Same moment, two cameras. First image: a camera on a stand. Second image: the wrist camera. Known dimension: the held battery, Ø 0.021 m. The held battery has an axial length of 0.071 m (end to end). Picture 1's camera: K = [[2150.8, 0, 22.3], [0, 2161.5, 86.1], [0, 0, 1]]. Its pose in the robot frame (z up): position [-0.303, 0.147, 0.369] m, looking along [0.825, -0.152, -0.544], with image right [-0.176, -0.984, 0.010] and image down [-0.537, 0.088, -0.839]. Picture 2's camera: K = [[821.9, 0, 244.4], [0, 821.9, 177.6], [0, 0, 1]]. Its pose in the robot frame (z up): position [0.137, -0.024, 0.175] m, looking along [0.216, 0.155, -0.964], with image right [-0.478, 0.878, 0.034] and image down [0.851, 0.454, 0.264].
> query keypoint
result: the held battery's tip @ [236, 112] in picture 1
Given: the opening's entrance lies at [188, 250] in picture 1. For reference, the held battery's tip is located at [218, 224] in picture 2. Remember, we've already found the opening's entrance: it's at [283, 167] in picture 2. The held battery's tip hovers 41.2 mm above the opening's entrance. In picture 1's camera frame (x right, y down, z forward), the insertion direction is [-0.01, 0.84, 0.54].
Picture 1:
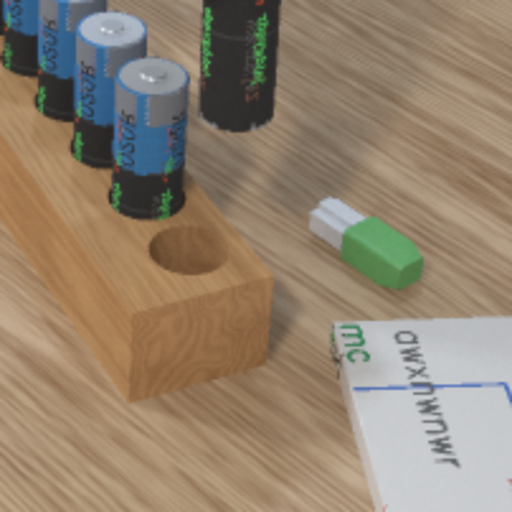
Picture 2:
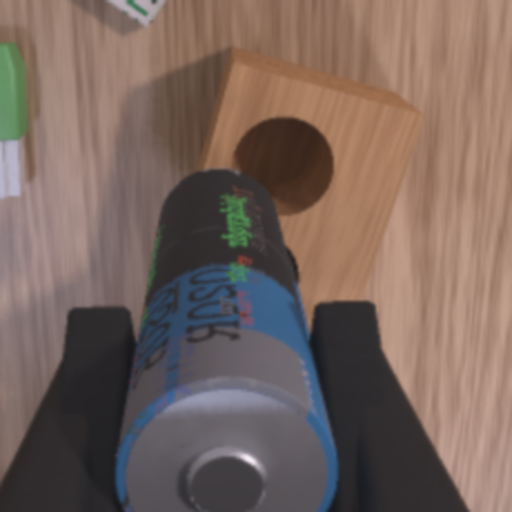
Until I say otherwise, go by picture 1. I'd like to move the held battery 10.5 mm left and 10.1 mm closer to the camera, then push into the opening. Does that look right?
Yes. It's already straight, so go ahead.
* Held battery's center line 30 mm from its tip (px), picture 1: [240, 18]
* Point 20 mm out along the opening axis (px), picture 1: [192, 192]
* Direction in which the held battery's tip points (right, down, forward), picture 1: [0.01, 0.85, 0.53]
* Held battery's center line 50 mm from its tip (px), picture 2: [223, 369]
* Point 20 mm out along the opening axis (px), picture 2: [290, 192]
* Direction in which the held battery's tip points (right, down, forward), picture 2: [-0.04, -0.29, 0.96]
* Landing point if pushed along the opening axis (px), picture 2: [218, 165]
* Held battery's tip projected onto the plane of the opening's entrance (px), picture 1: [227, 231]
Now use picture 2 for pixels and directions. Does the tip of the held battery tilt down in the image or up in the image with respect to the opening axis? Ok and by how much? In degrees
Up, 1 degree
